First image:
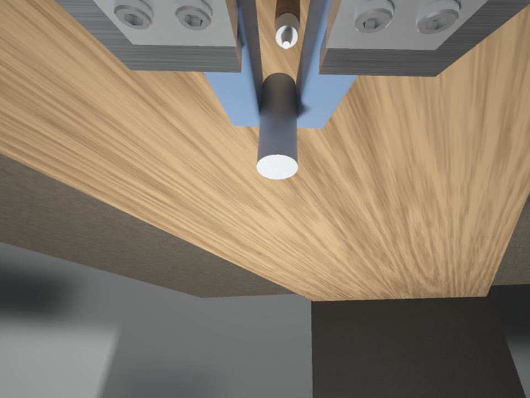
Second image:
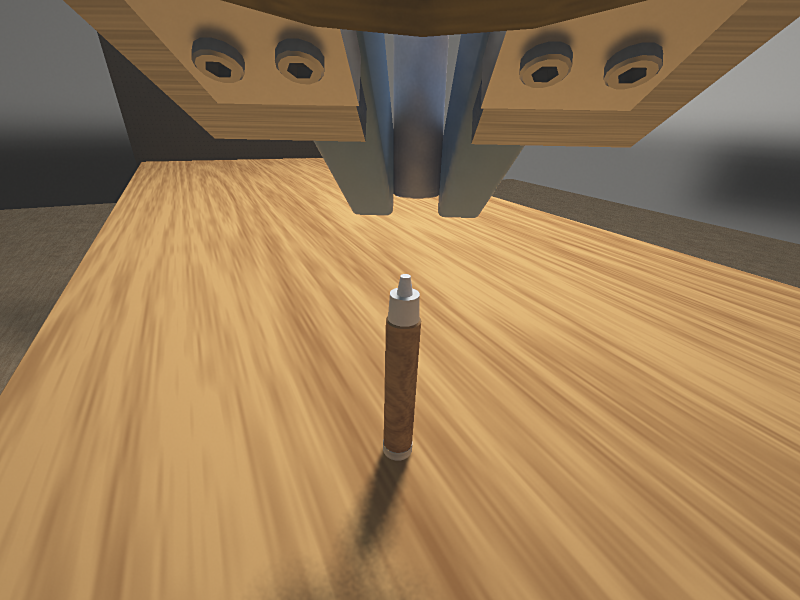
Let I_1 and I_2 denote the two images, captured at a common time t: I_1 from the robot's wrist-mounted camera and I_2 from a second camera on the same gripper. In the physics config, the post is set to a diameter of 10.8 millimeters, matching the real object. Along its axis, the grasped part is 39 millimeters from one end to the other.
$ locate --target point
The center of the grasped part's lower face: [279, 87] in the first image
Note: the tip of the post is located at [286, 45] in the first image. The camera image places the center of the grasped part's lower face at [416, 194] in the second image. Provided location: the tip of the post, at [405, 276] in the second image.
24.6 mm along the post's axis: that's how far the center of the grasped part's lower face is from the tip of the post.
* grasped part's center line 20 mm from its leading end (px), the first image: [278, 124]
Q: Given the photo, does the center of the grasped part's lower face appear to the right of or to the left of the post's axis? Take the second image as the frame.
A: right
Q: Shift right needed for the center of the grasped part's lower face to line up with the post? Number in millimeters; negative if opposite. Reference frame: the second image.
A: -2
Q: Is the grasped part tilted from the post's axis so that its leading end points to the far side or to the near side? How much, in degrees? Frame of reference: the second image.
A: 1° to the near side
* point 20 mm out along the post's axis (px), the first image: [284, 74]
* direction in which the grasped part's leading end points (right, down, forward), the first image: [0.04, -0.87, 0.49]
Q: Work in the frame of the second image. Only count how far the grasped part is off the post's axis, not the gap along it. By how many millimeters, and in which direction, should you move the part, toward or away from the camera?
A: 3 mm toward the camera
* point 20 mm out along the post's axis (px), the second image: [408, 212]
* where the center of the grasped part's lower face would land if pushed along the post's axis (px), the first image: [281, 51]
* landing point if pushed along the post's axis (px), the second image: [412, 273]
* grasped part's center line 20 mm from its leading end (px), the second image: [418, 115]
